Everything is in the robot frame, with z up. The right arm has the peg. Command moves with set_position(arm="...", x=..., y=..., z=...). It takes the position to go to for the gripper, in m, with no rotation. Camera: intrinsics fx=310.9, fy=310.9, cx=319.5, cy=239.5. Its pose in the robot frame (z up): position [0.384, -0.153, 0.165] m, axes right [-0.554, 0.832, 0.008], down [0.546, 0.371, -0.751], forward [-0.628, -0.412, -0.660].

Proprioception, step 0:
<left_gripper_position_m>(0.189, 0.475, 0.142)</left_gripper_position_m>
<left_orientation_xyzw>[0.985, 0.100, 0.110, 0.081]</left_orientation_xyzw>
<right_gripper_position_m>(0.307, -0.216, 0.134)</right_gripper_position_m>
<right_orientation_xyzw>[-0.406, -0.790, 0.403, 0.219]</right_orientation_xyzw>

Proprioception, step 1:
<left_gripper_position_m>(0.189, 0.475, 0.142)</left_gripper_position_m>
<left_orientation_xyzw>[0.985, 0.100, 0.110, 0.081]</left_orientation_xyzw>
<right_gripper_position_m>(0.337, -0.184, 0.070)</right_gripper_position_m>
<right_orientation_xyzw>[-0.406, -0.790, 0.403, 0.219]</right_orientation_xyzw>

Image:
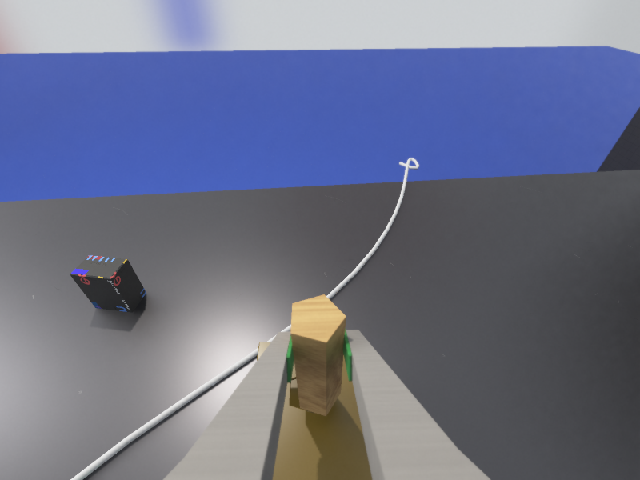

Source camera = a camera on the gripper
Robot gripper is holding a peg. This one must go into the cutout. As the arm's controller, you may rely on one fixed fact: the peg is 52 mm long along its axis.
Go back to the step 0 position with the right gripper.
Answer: set_position(arm="right", x=0.307, y=-0.216, z=0.134)

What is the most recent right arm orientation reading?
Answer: [-0.406, -0.790, 0.403, 0.219]

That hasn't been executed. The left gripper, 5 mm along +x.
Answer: set_position(arm="left", x=0.194, y=0.475, z=0.142)
